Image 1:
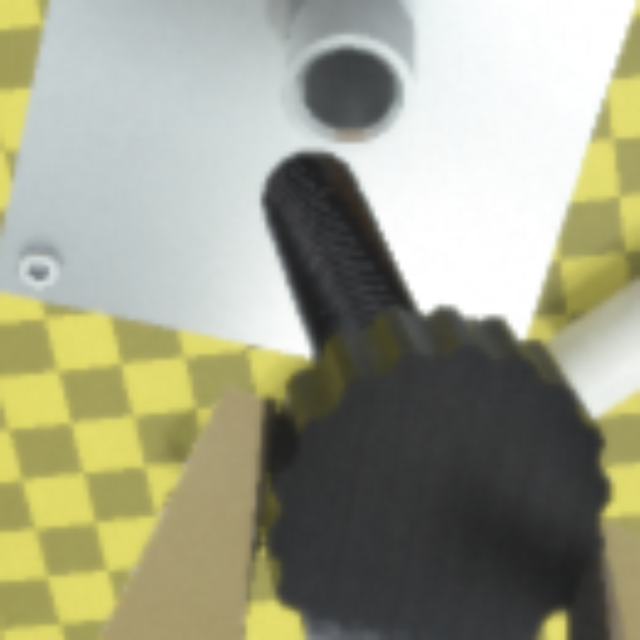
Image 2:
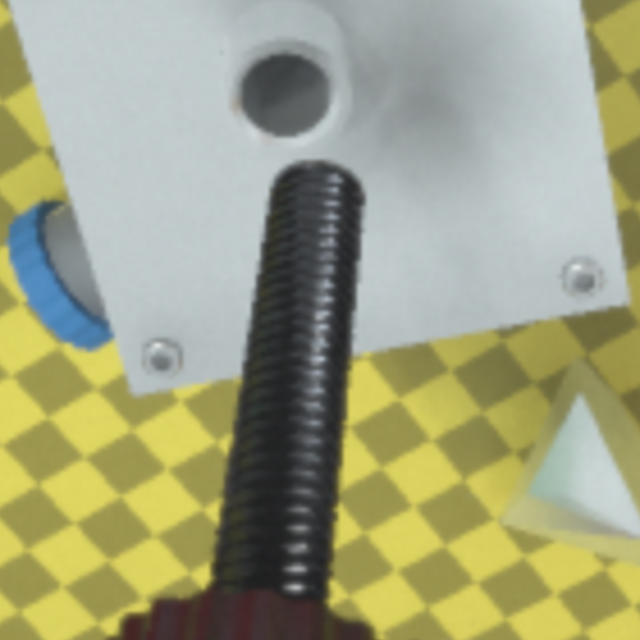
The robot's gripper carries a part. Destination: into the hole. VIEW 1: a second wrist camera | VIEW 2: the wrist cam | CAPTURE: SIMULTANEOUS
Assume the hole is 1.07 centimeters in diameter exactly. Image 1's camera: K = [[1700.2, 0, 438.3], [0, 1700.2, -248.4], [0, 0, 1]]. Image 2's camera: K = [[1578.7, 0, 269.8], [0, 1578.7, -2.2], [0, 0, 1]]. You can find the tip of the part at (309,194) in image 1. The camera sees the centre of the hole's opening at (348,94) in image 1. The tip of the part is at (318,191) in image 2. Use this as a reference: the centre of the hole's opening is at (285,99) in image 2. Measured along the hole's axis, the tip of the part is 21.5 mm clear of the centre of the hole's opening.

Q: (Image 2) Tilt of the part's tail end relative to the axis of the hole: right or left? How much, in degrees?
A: 7° left

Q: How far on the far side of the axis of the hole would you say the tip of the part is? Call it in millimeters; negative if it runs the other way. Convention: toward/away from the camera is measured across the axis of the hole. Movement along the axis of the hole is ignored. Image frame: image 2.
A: 0.0

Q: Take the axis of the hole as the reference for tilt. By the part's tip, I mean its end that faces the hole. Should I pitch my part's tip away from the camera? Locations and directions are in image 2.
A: Yes.

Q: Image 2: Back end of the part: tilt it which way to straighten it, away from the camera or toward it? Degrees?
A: Toward the camera, 16°
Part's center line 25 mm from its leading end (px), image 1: (354,303)
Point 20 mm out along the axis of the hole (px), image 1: (339,197)
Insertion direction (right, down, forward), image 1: [0.00, -0.33, 0.94]
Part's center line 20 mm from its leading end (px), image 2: (298,348)
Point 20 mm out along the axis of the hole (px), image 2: (285,185)
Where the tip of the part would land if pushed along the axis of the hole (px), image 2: (314,98)
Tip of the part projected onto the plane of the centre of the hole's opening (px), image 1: (322,84)
